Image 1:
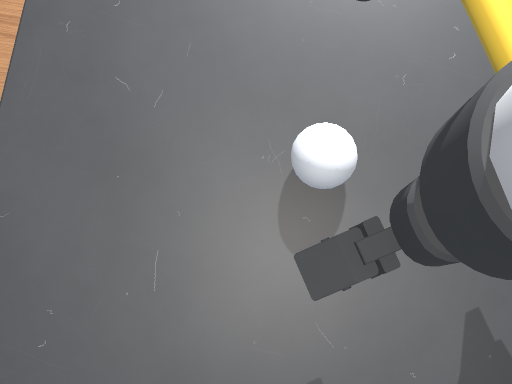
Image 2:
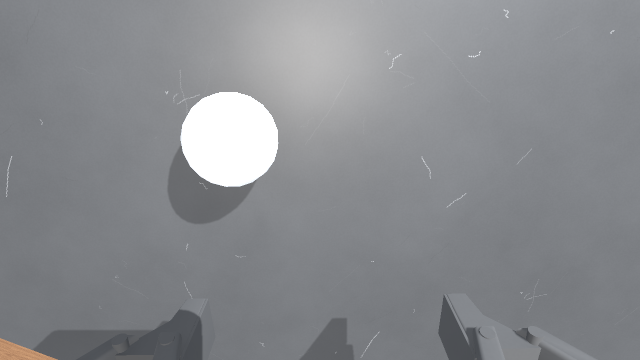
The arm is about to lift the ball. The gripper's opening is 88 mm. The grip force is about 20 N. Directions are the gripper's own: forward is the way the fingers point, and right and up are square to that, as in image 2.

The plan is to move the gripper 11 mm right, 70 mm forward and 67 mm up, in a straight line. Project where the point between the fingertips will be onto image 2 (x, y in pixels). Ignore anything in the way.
(343, 106)

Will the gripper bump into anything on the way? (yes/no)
yes

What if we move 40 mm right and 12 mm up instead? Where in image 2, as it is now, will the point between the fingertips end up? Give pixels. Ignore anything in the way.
(433, 288)

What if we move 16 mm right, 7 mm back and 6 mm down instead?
(370, 341)

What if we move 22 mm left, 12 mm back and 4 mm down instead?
(265, 350)
